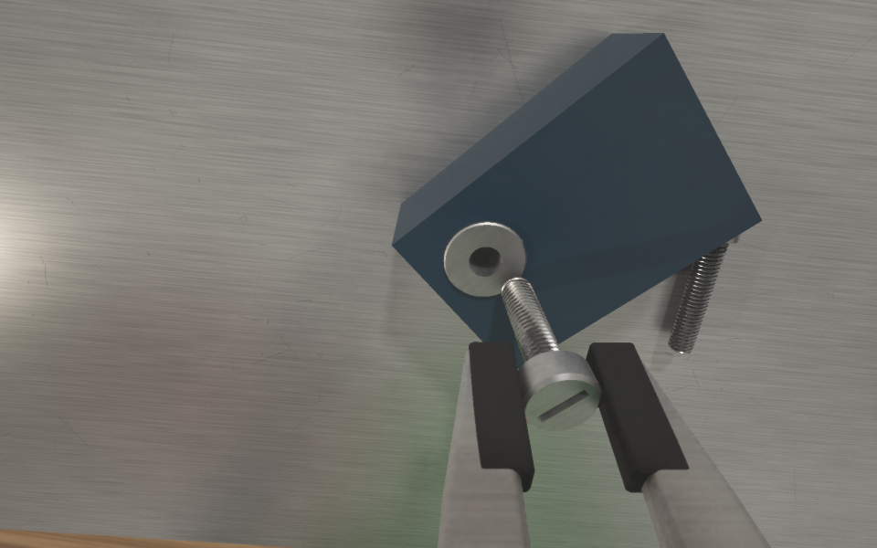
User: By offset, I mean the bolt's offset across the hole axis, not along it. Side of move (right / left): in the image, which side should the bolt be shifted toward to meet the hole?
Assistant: Left
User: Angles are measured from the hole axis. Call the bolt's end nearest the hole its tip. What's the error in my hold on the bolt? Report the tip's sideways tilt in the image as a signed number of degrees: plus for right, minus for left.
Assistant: -3°
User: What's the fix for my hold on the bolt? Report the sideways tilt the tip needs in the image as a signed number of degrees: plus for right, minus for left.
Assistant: 3°
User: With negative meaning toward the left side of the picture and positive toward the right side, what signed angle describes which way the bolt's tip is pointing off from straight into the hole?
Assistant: -3°
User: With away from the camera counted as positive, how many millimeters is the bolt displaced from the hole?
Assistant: 8.8 mm
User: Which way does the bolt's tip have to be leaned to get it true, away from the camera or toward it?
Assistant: Away
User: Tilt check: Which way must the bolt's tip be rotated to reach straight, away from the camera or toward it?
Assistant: The tip must be rotated 6° away from the camera.
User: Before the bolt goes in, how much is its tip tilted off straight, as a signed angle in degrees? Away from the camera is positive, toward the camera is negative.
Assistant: -6°
